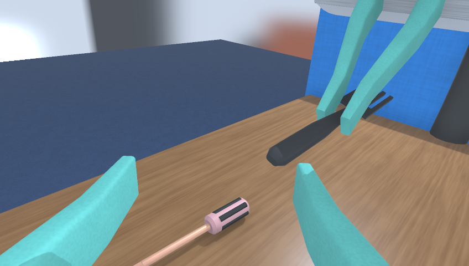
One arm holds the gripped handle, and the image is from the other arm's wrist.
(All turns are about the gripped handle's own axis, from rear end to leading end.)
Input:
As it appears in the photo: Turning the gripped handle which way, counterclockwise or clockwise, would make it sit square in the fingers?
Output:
Counterclockwise

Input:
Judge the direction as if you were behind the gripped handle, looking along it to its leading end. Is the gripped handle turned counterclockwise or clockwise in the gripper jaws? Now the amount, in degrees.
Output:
16° counterclockwise

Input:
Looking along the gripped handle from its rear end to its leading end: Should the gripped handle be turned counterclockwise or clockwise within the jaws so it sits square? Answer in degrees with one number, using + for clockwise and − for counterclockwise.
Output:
16

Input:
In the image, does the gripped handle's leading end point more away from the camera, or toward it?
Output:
Toward

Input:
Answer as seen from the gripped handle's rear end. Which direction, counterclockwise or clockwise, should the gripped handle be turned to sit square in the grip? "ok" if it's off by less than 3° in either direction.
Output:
Clockwise
